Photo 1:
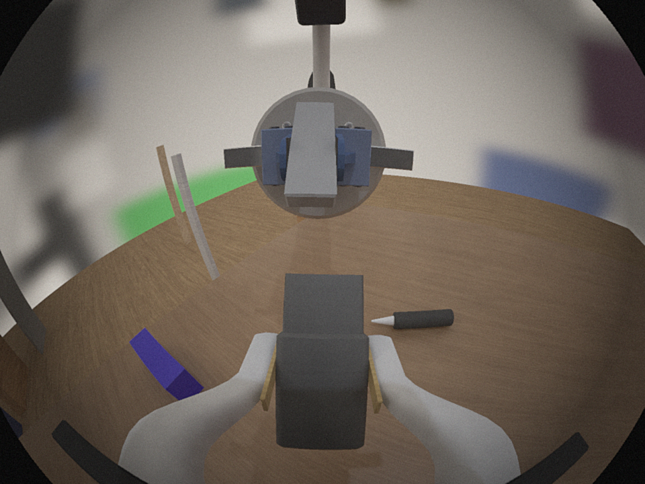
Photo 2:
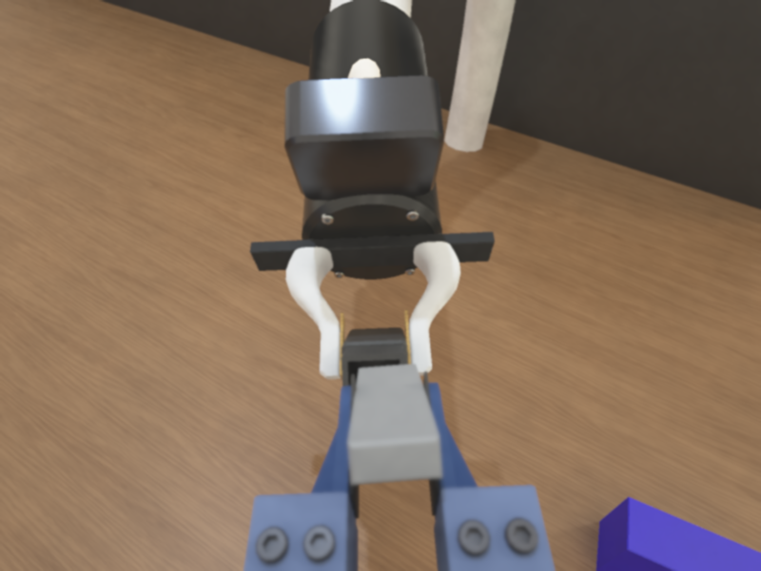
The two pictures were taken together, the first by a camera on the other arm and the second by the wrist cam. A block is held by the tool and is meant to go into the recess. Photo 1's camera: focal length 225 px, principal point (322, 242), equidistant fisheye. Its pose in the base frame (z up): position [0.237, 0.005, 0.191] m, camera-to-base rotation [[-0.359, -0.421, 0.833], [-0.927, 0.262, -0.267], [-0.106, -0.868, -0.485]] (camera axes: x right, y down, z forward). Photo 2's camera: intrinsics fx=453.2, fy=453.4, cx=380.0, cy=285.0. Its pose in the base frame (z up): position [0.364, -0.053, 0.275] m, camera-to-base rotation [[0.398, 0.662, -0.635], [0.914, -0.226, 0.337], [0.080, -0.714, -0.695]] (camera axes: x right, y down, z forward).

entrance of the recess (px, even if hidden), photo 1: (324, 278)
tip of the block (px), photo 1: (310, 202)
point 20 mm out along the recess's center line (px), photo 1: (325, 216)
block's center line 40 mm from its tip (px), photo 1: (314, 121)
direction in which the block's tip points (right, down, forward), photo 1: [-0.01, 0.93, -0.36]
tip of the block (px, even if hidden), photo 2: (388, 378)
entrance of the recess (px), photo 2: (374, 374)
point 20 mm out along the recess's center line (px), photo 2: (372, 391)
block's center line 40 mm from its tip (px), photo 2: (393, 438)
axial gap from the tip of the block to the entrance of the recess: 23 mm
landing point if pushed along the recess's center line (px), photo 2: (387, 360)
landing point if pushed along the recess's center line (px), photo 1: (307, 275)
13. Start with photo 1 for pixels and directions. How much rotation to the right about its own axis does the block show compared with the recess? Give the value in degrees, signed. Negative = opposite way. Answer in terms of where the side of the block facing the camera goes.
2
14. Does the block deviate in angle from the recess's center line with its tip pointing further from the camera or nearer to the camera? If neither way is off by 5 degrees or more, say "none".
none
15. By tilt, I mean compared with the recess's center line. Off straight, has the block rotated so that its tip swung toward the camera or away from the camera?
Toward the camera
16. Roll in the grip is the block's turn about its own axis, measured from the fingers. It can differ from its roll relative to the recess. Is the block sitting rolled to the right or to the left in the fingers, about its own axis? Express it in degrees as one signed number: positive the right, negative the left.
2
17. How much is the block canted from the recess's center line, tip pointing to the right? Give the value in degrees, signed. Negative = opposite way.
1
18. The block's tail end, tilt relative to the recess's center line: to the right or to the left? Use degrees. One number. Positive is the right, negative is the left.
-1
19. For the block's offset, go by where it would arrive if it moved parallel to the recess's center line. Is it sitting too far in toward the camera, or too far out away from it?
Too far in toward the camera
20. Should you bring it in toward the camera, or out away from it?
Out away from it
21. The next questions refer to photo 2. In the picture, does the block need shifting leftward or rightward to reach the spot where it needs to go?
It needs shifting leftward.
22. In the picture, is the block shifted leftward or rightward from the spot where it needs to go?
It's shifted rightward.
